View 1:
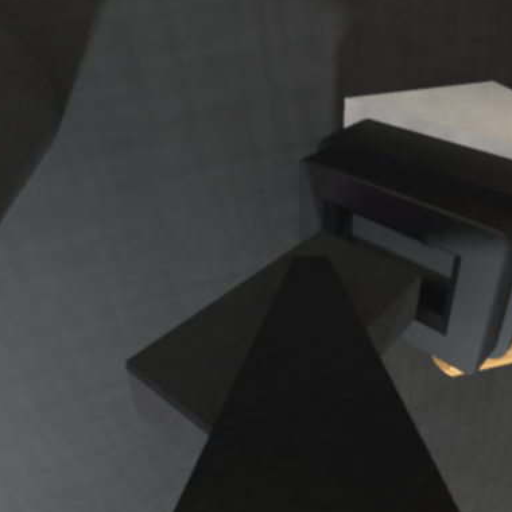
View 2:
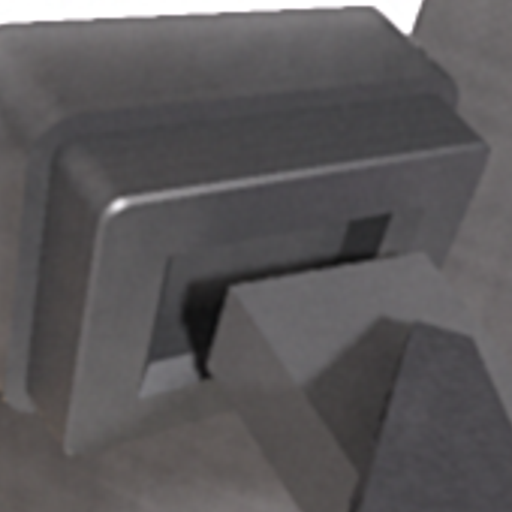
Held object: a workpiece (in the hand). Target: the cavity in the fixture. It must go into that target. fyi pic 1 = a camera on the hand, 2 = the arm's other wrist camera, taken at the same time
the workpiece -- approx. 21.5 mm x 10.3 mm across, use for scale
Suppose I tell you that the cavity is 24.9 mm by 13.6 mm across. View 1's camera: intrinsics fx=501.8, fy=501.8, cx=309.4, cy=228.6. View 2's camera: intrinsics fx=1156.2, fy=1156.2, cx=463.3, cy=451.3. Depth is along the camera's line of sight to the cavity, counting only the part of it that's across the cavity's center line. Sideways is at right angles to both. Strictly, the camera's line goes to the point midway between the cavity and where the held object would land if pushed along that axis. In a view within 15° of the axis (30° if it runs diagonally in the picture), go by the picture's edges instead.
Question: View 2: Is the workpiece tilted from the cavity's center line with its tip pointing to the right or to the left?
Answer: right
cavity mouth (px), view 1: [382, 264]
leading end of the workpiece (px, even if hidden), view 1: [367, 271]
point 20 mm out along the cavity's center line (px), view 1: [311, 322]
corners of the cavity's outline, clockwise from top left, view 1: [330, 210], [448, 261], [437, 323], [329, 267]
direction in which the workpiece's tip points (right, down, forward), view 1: [0.62, -0.41, 0.67]
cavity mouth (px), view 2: [286, 299]
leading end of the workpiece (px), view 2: [315, 303]
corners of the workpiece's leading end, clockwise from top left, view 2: [232, 285], [413, 253], [385, 318], [211, 356]
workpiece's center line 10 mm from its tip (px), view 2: [368, 378]
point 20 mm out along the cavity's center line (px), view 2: [405, 446]
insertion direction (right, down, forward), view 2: [-0.59, -0.71, 0.38]
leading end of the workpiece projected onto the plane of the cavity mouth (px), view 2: [302, 287]
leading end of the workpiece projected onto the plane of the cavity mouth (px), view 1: [374, 266]
